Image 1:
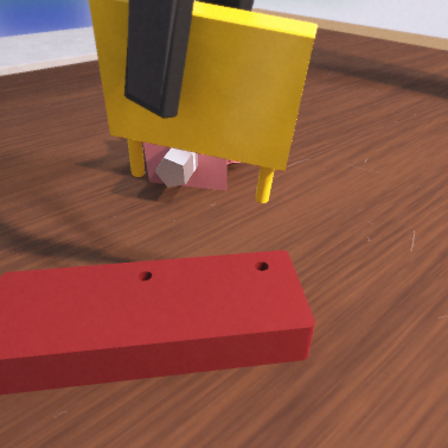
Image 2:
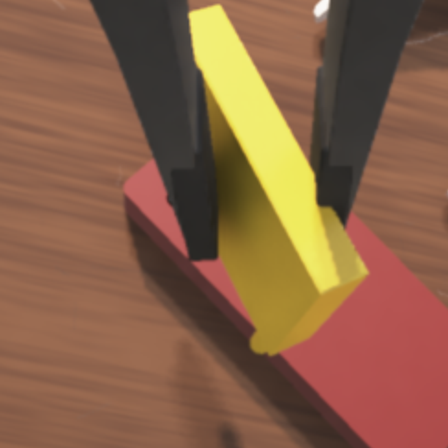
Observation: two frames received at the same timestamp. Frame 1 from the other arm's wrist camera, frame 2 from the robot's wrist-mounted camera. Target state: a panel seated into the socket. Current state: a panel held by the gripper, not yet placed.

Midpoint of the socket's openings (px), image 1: x=204, y=271
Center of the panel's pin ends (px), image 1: x=199, y=187
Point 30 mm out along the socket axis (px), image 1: x=199, y=196
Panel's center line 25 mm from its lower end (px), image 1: x=201, y=113
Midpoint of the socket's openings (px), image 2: x=234, y=257
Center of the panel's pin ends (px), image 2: x=216, y=257
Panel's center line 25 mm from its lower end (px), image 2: x=237, y=207
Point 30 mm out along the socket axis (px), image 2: x=251, y=226
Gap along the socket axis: 27.9 mm
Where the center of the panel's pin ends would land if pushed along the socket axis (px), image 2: x=204, y=282
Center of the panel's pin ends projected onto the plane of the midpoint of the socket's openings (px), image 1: x=203, y=254

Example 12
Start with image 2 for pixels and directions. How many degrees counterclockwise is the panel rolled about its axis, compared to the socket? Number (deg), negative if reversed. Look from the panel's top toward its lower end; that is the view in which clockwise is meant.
-19.3

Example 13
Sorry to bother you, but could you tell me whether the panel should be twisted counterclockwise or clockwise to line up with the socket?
Counterclockwise

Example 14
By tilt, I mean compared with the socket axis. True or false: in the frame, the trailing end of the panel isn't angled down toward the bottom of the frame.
True

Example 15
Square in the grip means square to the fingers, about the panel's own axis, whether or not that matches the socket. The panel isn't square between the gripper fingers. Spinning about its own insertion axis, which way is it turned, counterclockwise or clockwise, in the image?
counterclockwise

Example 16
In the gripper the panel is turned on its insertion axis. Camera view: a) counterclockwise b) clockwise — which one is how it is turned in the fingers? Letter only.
a

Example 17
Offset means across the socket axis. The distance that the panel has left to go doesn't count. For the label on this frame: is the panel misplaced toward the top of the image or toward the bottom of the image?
Bottom

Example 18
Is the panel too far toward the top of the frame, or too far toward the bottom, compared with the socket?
Too far toward the bottom

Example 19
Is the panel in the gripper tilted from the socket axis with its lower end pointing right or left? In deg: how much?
Left, 3.5°

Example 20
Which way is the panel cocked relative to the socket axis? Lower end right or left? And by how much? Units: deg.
Left, 3.5°

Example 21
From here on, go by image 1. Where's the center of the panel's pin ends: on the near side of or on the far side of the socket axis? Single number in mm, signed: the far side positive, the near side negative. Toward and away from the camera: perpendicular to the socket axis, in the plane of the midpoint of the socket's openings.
9.9
